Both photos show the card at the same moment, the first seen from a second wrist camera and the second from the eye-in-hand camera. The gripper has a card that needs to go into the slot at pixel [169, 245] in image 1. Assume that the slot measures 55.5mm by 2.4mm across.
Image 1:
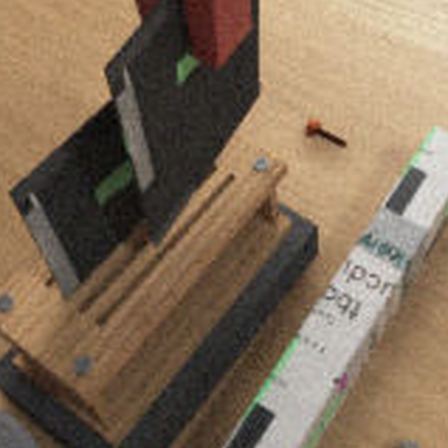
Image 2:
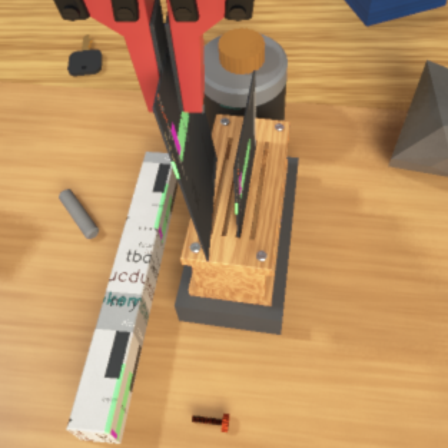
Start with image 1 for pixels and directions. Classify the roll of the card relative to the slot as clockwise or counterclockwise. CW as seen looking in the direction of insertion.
Counterclockwise
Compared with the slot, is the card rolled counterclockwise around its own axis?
Yes
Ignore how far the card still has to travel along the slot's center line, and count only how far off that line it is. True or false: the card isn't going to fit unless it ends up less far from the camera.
True
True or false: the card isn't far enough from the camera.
False
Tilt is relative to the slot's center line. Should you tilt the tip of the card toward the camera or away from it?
toward
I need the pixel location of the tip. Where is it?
(210, 166)
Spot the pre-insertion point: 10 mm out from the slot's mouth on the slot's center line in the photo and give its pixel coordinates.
(164, 226)
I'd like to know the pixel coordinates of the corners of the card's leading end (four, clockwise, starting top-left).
(255, 98), (257, 99), (160, 244), (157, 242)
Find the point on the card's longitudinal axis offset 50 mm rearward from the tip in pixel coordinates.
(199, 69)
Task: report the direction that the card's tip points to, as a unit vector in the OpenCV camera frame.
[-0.07, 0.58, 0.81]
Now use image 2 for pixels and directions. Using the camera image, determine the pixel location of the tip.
(212, 205)
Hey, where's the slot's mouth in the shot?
(221, 182)
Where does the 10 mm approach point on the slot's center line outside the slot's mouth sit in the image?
(220, 170)
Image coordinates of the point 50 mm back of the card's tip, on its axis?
(189, 126)
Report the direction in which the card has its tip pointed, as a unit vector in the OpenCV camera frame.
[0.11, 0.72, 0.68]
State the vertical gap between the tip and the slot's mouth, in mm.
12.9 mm
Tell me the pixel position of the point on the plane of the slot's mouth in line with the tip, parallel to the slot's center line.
(214, 220)
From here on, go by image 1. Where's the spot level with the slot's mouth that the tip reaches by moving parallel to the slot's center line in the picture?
(215, 191)
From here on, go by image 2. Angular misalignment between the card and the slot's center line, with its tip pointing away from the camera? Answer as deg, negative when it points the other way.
-5.4
